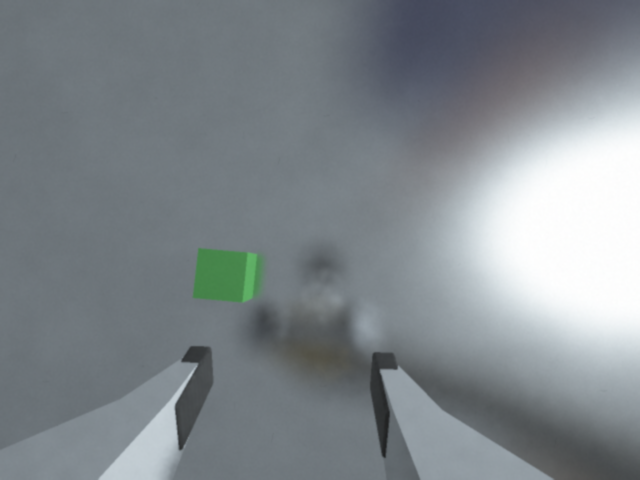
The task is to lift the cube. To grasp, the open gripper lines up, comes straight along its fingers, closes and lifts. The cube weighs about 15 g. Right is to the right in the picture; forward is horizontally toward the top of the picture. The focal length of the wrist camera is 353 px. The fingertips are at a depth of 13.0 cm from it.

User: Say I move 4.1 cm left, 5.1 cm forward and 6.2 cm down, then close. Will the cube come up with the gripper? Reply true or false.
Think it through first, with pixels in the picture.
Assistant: Open fingertips: [175, 240] and [280, 243]
Their height above the table: 0.9 cm
Way in: clear.
The fingers overlap it by 1.9 cm from their tips.
Width at the pads: 2.4 cm
Once gripped, the pads press on it head-on.
Weight: about 15 g
Center of mass: [226, 274]
The pads can hold that.
Answer: true

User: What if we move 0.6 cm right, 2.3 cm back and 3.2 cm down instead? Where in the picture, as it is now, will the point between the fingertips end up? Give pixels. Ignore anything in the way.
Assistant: [310, 400]

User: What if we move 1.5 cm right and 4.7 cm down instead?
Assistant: [330, 341]
